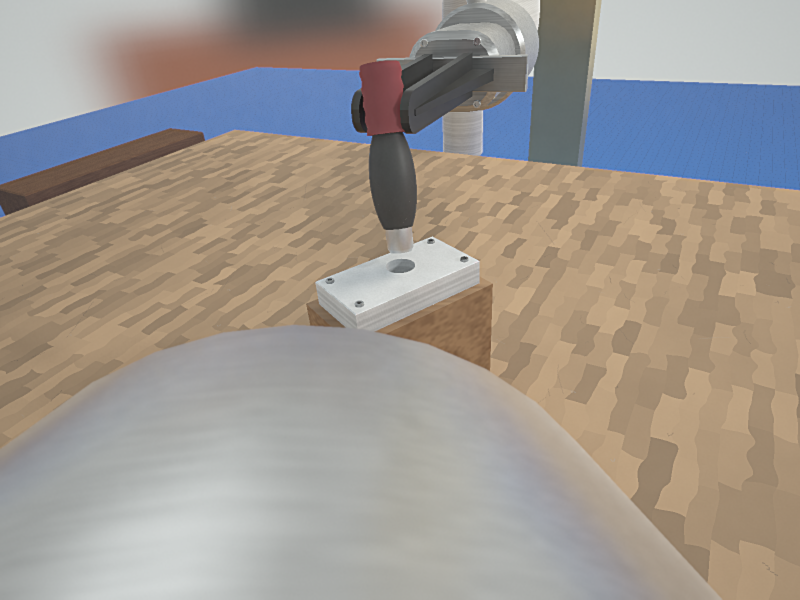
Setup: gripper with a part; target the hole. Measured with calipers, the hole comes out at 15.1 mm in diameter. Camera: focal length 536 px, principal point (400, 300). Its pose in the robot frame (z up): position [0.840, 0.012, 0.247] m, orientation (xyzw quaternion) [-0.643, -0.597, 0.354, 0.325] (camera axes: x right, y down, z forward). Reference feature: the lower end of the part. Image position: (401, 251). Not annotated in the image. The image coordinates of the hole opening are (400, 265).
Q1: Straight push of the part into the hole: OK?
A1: Not yet. Tilt the part's top 2.3° right and 17.1° toward the camera, pivoting on its tip. Move the part 0.8 mm left and 0.7 mm away from the camera. Then slide it straight in.
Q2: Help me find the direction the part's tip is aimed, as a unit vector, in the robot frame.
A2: [0.29, 0.04, -0.95]
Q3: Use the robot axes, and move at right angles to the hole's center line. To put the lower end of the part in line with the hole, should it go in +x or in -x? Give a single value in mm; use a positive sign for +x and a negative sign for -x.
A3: -0.7
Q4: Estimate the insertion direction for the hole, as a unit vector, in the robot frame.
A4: [0.00, 0.00, -1.00]
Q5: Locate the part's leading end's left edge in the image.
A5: (390, 252)
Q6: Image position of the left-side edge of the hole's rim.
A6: (385, 266)
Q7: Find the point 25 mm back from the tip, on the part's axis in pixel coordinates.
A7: (395, 201)
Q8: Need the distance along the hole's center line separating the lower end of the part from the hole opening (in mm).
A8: 8.6
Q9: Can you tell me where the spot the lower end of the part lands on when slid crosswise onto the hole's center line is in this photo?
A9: (399, 250)
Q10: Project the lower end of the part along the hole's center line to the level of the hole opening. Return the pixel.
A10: (402, 266)
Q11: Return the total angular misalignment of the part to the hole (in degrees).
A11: 17.3
